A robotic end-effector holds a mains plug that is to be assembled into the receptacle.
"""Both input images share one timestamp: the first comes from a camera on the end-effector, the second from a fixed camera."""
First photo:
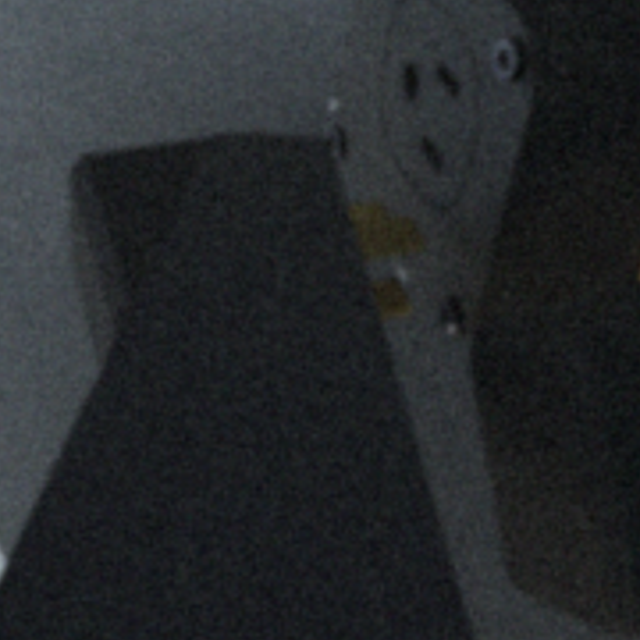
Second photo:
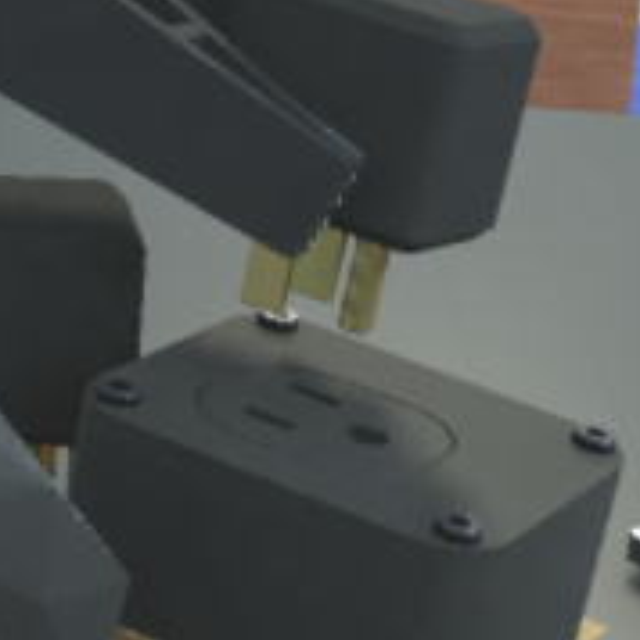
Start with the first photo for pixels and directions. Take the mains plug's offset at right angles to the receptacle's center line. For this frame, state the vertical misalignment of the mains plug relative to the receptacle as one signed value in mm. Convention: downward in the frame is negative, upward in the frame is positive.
-21 mm
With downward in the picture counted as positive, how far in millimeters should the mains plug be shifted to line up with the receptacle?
-21 mm
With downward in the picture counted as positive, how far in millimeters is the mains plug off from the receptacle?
+21 mm
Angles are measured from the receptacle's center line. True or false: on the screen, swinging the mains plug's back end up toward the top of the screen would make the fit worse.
False
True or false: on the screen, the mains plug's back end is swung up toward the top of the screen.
False
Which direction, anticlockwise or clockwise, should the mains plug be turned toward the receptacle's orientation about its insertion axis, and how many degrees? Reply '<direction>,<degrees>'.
anticlockwise,5.1
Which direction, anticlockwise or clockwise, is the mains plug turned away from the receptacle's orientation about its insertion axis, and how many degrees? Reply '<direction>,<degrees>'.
clockwise,5.1
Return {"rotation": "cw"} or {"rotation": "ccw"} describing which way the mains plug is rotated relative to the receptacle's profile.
{"rotation": "cw"}
